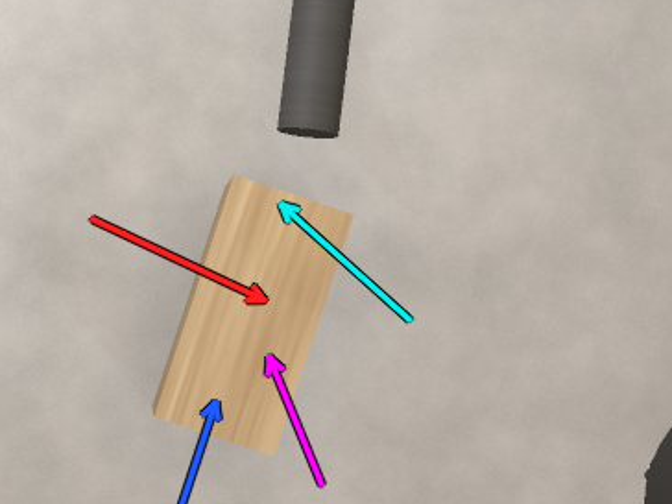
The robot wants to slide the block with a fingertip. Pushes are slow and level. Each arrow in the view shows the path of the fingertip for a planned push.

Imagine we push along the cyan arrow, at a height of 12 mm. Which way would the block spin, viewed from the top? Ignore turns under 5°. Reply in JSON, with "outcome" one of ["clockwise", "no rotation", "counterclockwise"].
{"outcome": "counterclockwise"}
